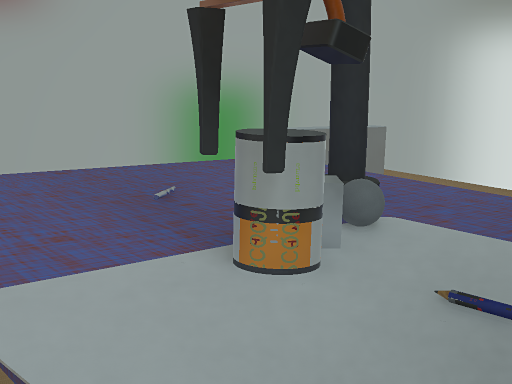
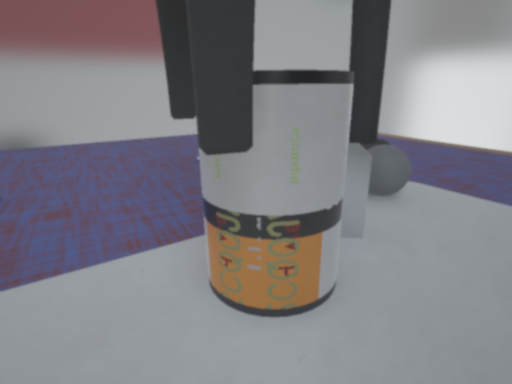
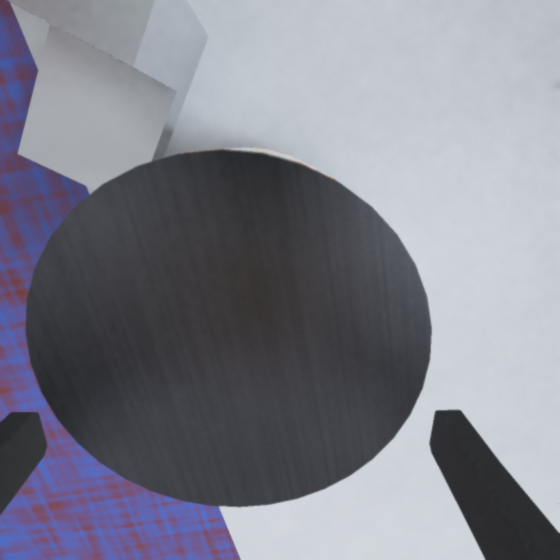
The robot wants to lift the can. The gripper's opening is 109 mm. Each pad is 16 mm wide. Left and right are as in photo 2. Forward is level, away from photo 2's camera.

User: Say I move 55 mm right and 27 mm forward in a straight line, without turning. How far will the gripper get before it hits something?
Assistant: All the way
